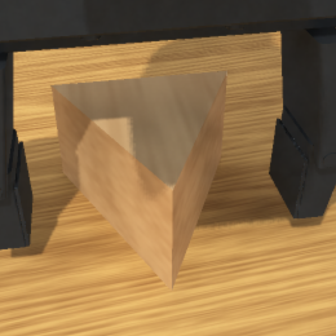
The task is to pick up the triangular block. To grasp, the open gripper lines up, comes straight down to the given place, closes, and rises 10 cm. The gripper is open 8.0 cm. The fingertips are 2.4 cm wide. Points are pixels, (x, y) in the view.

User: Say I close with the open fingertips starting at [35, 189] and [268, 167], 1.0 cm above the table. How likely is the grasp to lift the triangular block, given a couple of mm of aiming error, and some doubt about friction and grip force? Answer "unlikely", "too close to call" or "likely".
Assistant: likely
